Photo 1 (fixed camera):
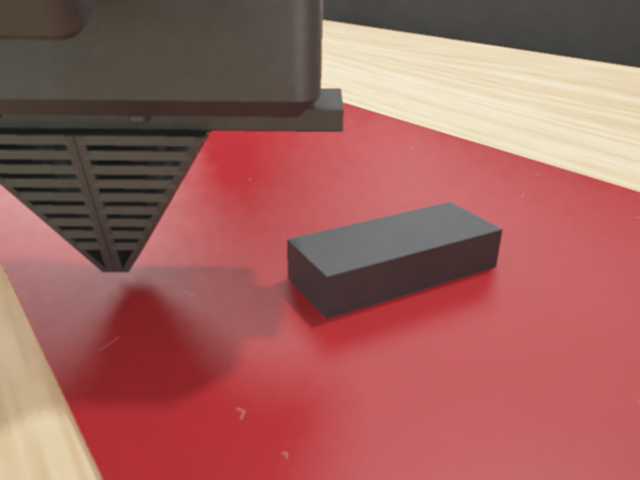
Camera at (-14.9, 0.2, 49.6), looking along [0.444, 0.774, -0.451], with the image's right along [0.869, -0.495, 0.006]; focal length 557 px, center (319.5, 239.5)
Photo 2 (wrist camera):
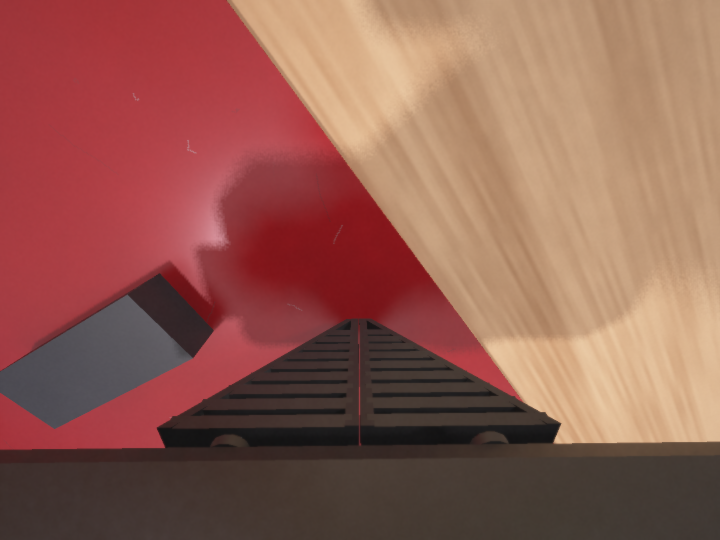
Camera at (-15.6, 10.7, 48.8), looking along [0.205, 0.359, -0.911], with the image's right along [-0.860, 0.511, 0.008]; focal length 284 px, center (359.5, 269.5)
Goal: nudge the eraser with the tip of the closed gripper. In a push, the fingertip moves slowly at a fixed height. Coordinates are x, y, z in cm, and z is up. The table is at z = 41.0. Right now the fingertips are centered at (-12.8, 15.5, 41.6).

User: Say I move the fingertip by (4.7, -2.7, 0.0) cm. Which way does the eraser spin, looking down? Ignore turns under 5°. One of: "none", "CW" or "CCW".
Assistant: none
